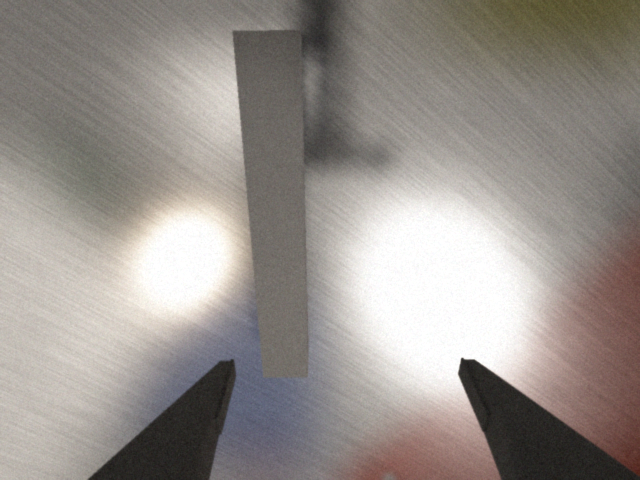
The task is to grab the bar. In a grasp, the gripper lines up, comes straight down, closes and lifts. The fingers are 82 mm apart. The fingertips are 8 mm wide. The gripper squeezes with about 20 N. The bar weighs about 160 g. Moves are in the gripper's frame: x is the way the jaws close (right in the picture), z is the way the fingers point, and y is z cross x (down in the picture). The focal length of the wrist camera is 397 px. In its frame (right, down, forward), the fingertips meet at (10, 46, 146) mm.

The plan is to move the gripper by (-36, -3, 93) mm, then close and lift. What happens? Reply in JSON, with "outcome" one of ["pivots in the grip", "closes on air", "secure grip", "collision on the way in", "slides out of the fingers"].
{"outcome": "closes on air"}

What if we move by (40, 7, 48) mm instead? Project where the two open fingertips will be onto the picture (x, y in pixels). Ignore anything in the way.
(338, 305) and (508, 304)

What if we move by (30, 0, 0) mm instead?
(317, 366) and (540, 364)
